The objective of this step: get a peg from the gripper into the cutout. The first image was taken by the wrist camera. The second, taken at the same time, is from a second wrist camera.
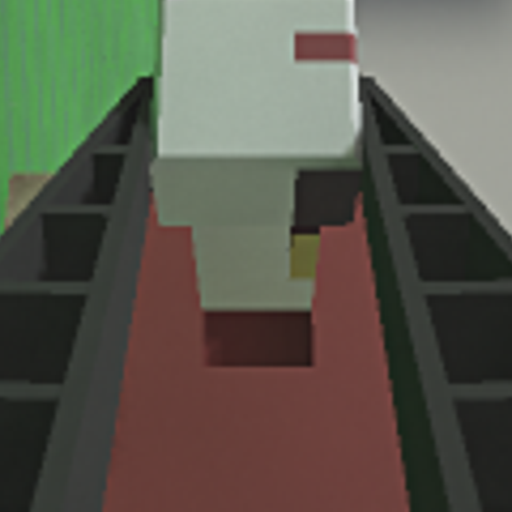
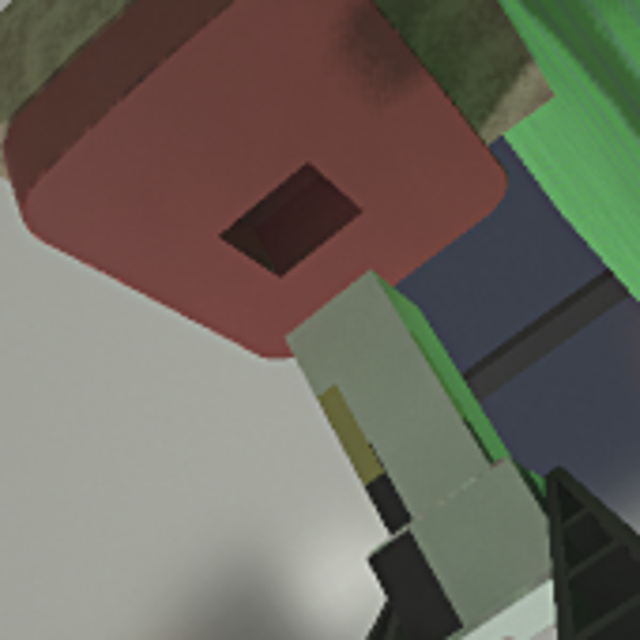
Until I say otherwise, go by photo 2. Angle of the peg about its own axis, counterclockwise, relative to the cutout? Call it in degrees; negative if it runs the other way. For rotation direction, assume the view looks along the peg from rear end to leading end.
0

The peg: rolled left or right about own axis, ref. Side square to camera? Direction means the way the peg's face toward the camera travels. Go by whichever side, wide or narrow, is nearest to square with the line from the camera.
left
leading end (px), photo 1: [256, 258]
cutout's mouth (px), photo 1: [257, 314]
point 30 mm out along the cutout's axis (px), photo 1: [257, 252]
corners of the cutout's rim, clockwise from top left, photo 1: [204, 264], [311, 264], [313, 366], [201, 366]
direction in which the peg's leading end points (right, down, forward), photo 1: [0.00, 0.52, 0.85]
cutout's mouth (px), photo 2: [293, 223]
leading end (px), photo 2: [353, 322]
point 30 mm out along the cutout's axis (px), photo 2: [362, 343]
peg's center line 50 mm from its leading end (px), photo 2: [497, 569]
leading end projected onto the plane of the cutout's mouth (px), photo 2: [297, 224]
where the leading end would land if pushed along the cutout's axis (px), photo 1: [256, 308]
